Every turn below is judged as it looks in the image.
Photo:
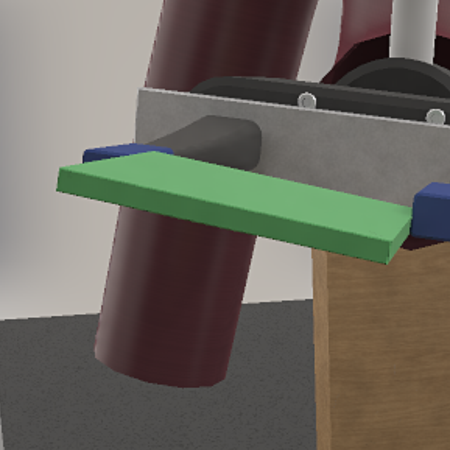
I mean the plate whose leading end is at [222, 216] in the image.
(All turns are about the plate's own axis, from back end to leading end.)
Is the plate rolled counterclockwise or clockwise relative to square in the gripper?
clockwise
